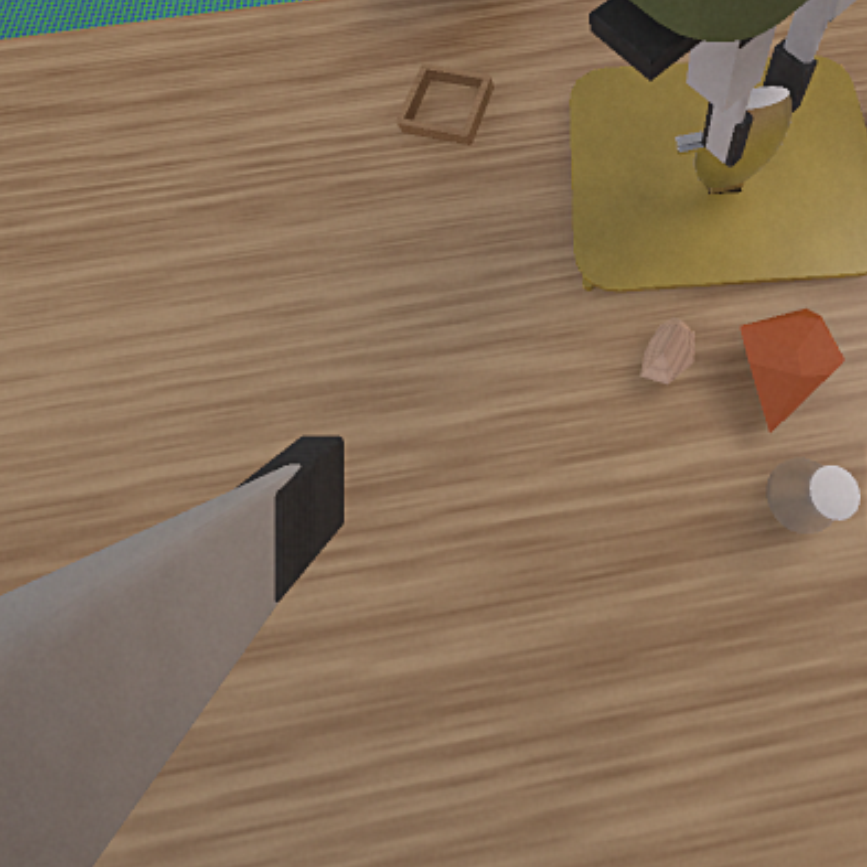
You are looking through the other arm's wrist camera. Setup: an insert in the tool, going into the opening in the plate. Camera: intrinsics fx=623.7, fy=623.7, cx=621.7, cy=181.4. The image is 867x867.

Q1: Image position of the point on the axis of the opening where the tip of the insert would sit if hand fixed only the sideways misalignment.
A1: (724, 186)
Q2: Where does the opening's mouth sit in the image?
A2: (724, 188)
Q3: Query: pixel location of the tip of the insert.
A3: (724, 186)
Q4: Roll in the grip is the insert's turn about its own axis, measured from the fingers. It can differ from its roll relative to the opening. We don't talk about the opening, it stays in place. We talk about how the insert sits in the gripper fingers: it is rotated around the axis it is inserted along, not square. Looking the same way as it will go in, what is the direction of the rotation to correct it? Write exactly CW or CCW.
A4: CCW
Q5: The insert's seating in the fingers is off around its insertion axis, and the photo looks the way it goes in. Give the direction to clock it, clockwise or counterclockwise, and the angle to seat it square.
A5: counterclockwise, 31°
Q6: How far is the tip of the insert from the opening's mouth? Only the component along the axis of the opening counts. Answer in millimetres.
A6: 1.5 mm
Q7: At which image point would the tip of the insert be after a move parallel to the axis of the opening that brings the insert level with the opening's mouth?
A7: (724, 187)
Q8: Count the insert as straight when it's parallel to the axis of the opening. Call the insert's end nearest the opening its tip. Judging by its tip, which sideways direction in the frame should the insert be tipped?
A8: Right
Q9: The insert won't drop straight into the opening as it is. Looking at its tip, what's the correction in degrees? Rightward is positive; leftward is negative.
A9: +2°
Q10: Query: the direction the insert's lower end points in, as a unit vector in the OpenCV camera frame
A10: [0.02, 0.38, 0.93]
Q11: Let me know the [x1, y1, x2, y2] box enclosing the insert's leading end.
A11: [708, 178, 741, 194]
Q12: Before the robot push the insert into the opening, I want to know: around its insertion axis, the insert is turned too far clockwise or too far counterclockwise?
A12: Too far counterclockwise
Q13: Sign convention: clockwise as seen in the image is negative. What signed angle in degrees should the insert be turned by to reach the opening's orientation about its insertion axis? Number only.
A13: -9
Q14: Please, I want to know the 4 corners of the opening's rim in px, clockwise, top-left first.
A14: (706, 184), (740, 182), (742, 192), (708, 194)
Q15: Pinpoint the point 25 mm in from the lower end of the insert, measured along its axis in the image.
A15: (733, 163)
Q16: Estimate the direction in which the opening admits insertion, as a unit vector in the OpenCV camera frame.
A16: [0.02, 0.46, 0.89]
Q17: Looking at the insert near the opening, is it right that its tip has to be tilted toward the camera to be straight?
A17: Yes
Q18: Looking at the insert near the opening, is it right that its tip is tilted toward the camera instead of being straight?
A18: No
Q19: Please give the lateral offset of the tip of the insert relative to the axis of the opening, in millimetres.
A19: 0.2
